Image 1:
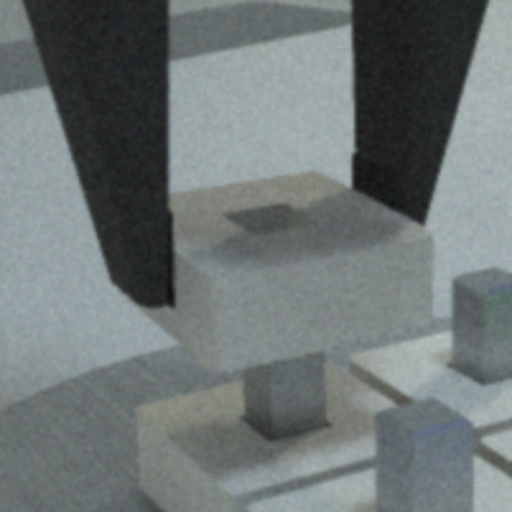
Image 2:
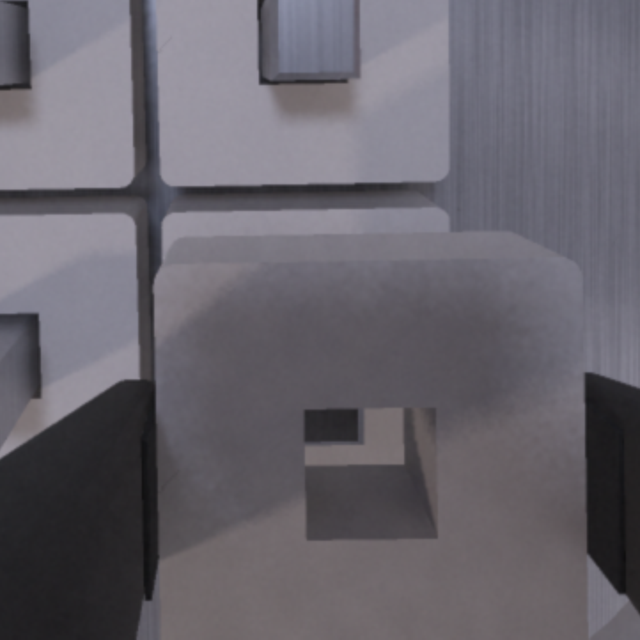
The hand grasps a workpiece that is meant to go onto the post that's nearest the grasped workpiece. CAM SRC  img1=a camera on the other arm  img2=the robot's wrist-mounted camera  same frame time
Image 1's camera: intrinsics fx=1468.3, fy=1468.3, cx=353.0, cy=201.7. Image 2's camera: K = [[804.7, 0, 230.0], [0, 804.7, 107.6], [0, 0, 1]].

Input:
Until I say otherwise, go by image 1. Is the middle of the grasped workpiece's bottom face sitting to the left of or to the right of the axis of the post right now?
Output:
Left
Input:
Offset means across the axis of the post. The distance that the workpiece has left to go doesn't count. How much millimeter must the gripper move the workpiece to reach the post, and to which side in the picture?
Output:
2.1 mm to the right
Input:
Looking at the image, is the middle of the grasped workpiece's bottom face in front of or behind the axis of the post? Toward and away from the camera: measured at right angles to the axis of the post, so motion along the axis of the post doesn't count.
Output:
In front
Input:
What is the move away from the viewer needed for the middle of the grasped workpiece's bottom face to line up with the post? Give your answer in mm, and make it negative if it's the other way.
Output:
2.7
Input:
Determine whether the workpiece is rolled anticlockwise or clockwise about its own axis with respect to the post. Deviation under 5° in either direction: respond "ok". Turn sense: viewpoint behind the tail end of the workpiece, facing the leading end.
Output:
ok
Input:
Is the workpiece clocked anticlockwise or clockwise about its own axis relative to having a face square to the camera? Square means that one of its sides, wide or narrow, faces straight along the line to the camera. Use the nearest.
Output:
Anticlockwise
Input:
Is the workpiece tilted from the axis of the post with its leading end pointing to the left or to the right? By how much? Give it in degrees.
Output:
1° left
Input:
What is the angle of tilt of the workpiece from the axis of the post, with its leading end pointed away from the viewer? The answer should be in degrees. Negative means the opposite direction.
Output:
2
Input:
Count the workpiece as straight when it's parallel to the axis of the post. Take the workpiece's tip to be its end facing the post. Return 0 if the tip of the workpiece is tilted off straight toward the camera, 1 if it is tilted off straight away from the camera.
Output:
1
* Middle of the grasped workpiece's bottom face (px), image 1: x=270, y=306
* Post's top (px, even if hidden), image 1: x=282, y=323
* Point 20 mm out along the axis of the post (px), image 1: x=279, y=227
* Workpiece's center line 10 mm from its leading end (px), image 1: x=270, y=258
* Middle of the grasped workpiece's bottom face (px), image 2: x=348, y=410
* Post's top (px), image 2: x=321, y=406
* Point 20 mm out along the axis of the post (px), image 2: x=340, y=481
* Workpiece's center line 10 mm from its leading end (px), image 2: x=359, y=442
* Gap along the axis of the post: 4.7 mm
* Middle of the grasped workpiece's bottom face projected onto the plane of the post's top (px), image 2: x=343, y=395
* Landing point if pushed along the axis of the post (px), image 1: x=271, y=328
